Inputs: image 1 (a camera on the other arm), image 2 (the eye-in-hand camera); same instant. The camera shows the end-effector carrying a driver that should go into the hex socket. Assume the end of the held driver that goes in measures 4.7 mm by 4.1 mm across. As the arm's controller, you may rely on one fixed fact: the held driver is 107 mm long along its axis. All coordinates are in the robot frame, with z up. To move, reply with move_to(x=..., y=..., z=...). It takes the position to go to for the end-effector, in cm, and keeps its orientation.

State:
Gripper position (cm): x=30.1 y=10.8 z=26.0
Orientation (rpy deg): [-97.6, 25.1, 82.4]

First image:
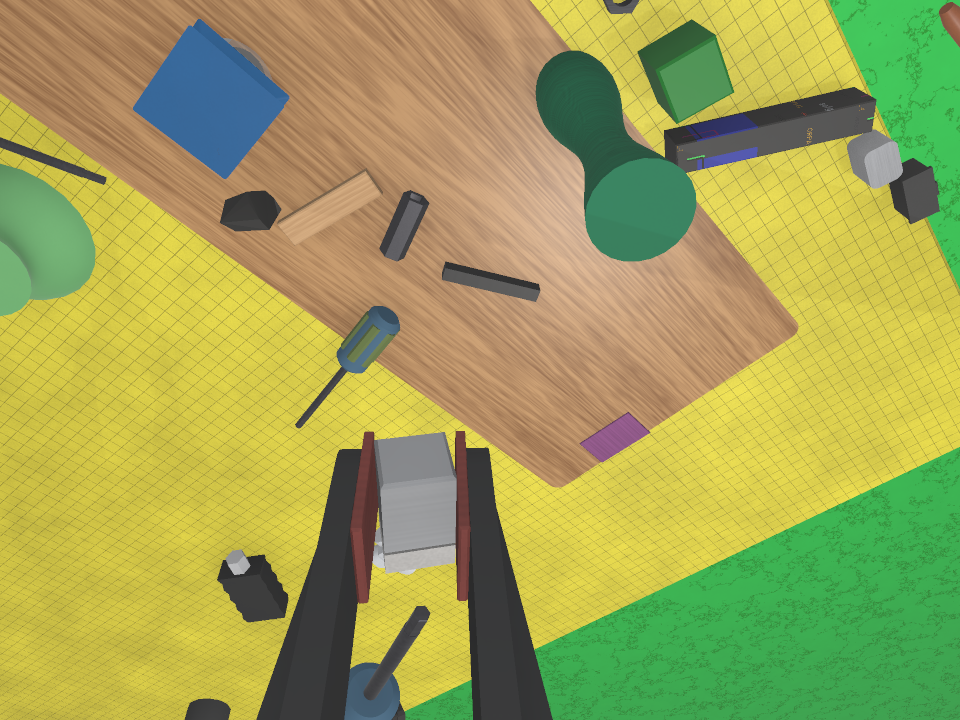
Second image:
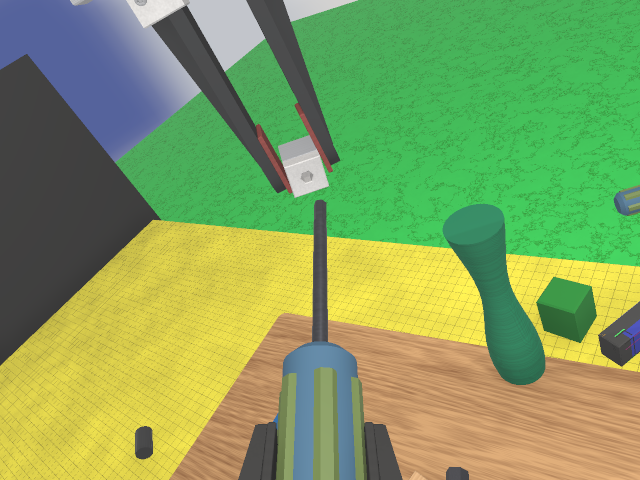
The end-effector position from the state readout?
x=30.1 y=10.8 z=26.0
